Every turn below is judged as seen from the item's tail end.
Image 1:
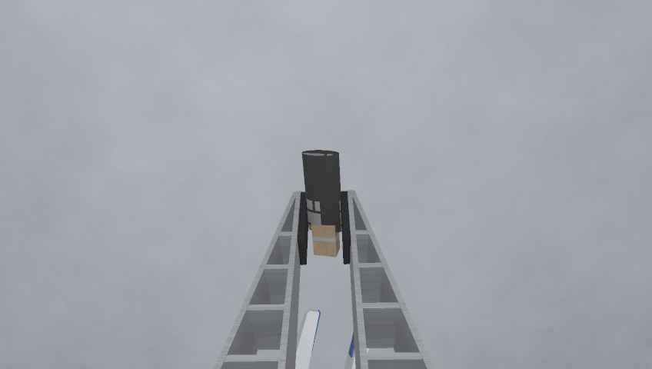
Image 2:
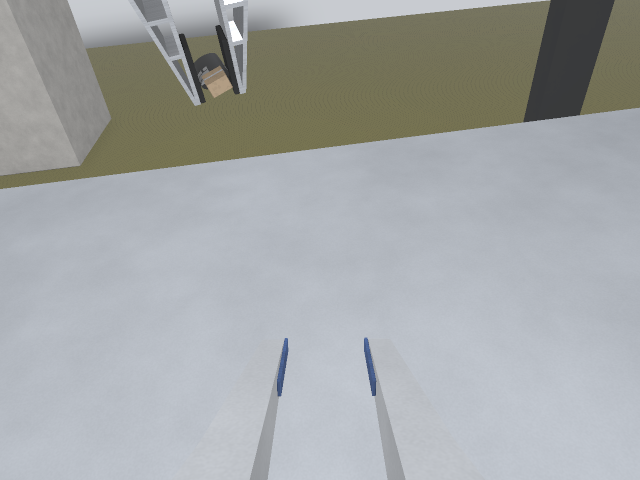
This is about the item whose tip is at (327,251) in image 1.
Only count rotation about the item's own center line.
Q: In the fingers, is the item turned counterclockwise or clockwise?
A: clockwise
